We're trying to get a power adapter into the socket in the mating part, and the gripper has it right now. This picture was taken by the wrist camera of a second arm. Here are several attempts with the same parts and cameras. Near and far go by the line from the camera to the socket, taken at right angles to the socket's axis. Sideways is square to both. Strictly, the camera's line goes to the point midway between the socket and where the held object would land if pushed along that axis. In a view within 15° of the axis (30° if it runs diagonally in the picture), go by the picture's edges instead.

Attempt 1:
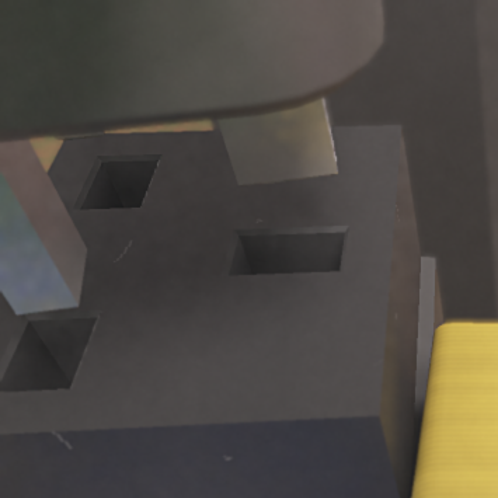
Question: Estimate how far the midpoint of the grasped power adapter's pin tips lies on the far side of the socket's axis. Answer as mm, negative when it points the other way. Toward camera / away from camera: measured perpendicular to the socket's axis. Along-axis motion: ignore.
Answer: 1.4
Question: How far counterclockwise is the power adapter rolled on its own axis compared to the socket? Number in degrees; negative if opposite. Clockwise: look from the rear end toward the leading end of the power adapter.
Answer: 10.0
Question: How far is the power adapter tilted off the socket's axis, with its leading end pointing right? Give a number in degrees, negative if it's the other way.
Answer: -0.7
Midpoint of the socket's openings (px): [199, 253]
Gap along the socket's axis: 5.9 mm

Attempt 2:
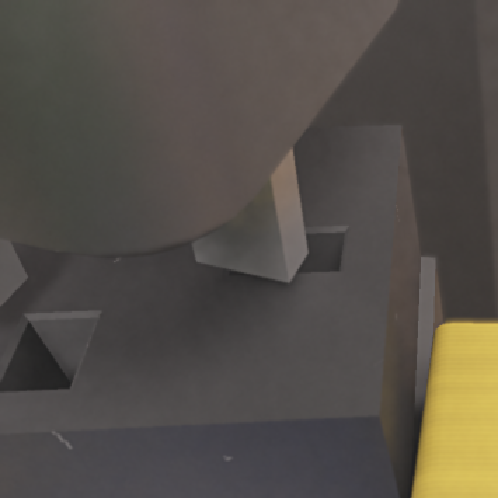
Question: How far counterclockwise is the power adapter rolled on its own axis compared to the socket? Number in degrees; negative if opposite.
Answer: -15.7
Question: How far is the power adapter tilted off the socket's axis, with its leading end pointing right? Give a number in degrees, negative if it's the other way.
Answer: -5.3
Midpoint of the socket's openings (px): [199, 253]
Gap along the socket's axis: 1.3 mm

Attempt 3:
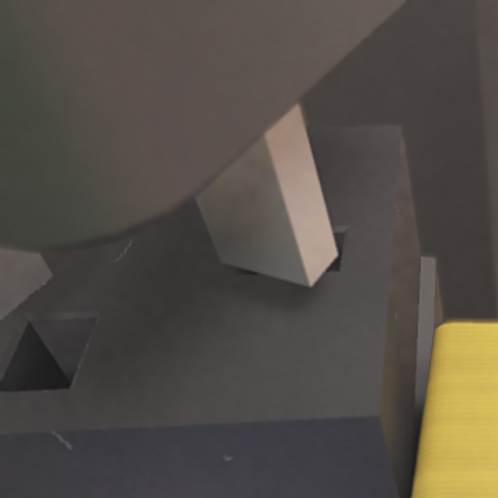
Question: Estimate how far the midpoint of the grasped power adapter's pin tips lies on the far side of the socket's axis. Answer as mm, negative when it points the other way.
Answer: -4.1
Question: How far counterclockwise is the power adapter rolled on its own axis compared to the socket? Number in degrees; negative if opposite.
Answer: -25.0
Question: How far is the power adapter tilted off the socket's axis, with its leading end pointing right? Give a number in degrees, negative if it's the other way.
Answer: 0.3
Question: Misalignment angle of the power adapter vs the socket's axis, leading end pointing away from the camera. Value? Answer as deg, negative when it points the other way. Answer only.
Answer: -0.9
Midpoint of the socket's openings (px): [199, 253]
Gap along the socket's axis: 4.0 mm

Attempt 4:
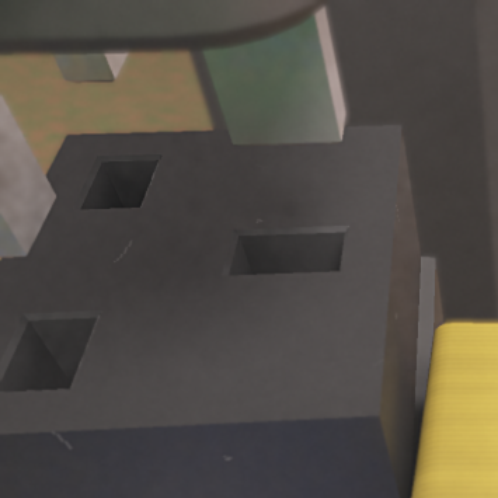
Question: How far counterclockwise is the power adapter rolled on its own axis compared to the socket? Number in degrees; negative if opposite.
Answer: 0.0
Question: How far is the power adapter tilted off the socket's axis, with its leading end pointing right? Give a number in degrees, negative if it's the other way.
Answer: -0.3
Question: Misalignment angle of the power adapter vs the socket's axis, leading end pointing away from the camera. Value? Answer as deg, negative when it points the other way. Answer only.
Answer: -0.2
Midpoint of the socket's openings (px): [199, 253]
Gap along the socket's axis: 11.2 mm

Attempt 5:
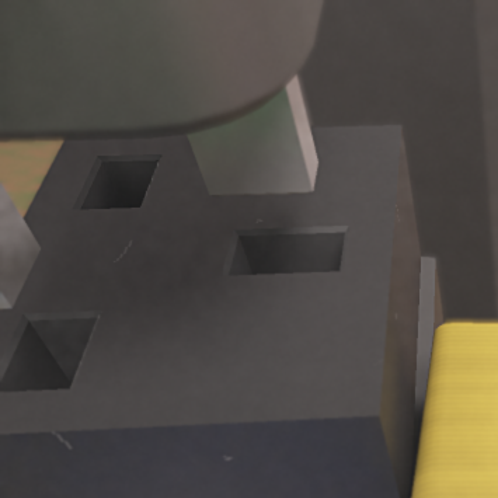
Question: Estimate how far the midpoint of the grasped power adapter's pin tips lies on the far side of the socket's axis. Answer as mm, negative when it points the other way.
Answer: 0.0
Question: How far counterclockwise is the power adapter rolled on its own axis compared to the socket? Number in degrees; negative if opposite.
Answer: 0.0
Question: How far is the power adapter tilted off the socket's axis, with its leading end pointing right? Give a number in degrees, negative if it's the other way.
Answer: 0.0
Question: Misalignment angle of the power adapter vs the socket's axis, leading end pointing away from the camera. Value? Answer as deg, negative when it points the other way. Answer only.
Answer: 0.0
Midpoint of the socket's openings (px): [199, 253]
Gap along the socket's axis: 6.8 mm

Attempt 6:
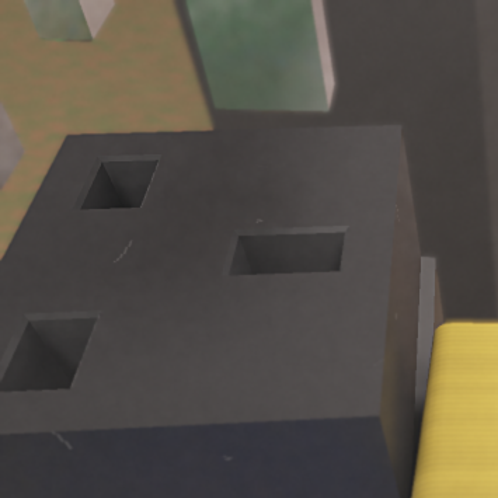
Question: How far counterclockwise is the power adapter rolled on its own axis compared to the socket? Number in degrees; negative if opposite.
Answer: -0.2
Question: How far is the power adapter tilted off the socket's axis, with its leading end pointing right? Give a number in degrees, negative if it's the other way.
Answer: -3.2
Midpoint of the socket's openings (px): [199, 253]
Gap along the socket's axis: 14.3 mm

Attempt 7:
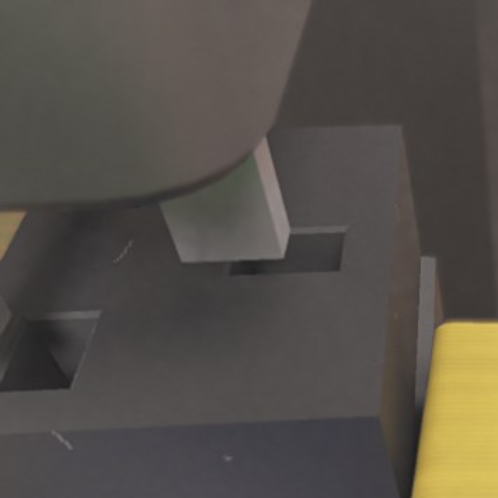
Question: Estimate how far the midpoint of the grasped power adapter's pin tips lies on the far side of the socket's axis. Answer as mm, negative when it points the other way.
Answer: -1.2
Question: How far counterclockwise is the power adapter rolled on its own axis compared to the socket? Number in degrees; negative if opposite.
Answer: 0.3
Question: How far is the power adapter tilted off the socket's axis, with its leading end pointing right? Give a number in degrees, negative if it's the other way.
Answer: -2.1
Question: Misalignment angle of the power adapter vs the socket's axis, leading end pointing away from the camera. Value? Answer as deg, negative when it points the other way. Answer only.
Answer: -3.5
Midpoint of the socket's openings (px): [199, 253]
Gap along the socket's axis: 2.4 mm

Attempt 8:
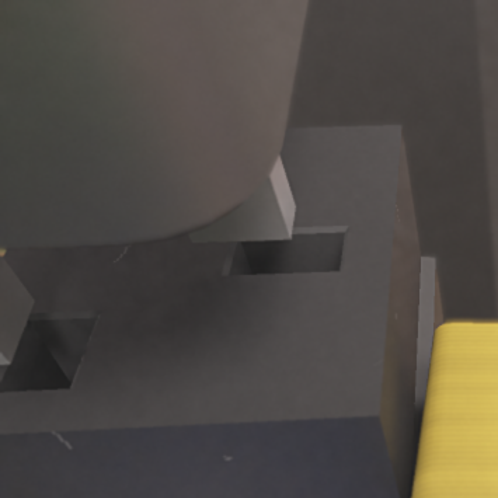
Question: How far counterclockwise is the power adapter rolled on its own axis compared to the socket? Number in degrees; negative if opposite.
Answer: 0.0
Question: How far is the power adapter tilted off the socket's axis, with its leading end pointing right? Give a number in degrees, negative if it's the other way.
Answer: 1.9
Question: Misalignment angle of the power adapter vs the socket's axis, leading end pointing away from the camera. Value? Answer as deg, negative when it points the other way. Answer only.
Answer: 3.8
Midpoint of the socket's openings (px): [199, 253]
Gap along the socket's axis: 2.3 mm
